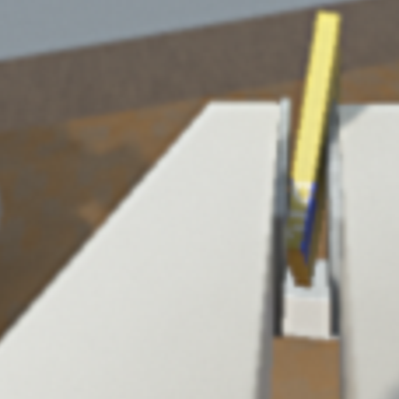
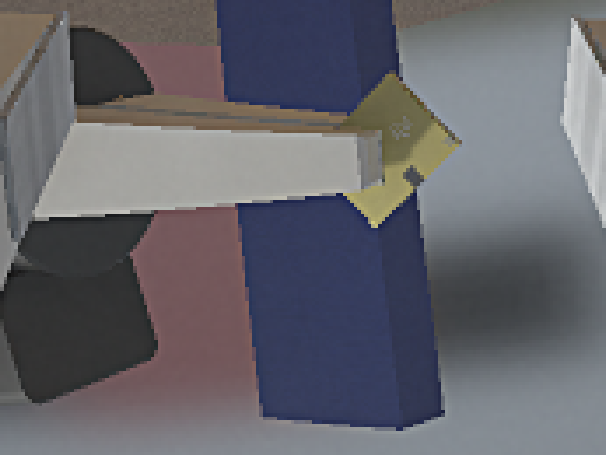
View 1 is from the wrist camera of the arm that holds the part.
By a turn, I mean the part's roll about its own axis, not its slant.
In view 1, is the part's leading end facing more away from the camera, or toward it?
Away
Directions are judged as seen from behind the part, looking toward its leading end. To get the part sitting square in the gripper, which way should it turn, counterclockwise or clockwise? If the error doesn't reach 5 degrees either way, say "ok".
Counterclockwise
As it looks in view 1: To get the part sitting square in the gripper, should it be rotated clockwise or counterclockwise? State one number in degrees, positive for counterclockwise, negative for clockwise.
+8
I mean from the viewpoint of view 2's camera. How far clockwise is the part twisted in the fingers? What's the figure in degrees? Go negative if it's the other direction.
-8
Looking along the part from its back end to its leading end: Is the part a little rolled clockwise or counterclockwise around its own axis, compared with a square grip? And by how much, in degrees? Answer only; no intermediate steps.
Clockwise, 8 degrees
